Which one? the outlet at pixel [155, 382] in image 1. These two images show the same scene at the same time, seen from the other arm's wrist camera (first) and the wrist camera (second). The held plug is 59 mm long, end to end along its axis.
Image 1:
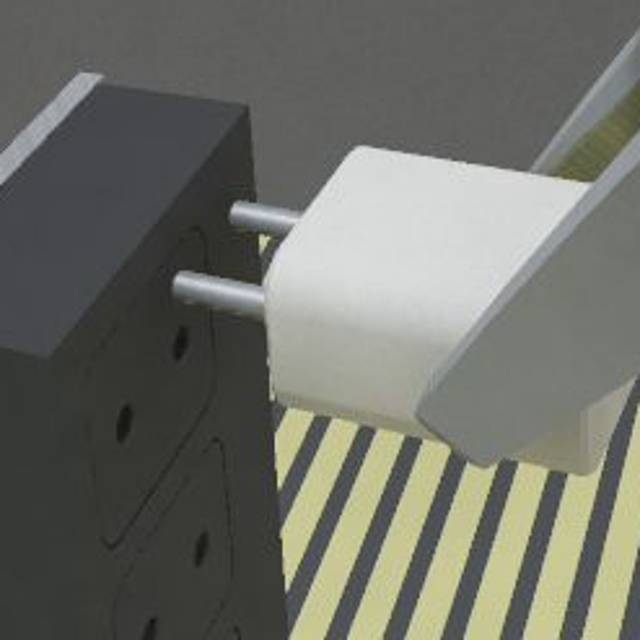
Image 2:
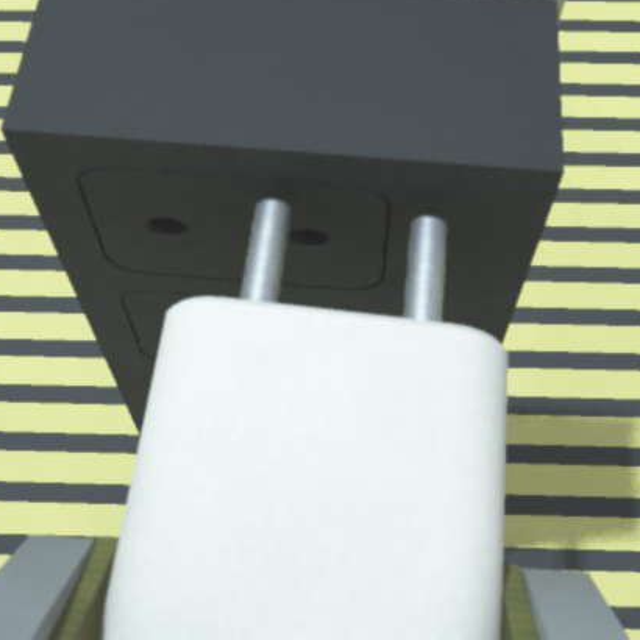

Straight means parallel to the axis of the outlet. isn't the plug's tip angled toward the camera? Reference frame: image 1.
no
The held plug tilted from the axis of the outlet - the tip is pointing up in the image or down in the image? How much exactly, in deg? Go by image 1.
up, 1.0 degrees
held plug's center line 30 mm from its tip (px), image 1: (407, 288)
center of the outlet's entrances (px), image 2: (238, 233)
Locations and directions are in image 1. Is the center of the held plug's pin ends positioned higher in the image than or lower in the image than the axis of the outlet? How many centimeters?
higher, 1.96 cm
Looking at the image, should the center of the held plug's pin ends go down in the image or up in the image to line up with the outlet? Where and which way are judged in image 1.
down
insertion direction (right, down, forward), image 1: [-0.89, -0.11, 0.43]
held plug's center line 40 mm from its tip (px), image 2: (310, 566)
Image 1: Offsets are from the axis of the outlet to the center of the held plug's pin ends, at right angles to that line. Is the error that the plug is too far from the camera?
Yes
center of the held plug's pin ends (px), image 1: (205, 248)
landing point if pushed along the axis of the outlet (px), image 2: (352, 196)
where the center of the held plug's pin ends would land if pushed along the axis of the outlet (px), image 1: (190, 246)
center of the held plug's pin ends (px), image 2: (351, 213)
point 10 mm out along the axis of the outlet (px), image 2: (228, 304)
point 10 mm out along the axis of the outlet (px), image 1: (221, 397)
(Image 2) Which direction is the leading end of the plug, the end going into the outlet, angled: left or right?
right
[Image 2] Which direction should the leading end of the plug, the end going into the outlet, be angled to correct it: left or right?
left
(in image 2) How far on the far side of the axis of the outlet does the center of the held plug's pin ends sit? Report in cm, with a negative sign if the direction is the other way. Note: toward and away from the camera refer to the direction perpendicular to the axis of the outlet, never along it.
-1.42
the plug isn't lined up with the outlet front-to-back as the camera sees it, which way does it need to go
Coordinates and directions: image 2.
back, away from the camera
